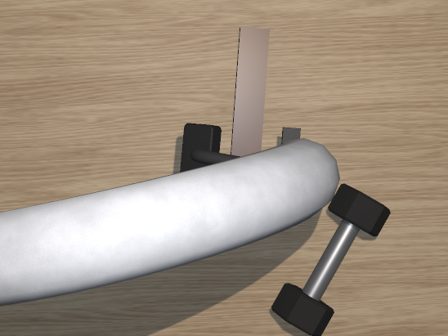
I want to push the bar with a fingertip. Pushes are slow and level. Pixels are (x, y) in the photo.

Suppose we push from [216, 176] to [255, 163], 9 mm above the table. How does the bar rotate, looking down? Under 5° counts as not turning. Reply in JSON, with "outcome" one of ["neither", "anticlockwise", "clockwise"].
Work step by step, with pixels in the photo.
In the photo, it goes mostly right.
The center of mass is at [249, 100].
The push's line passes below the center of mass.
Pushing right, below the center of mass, turns it counterclockwise.
Answer: {"outcome": "anticlockwise"}
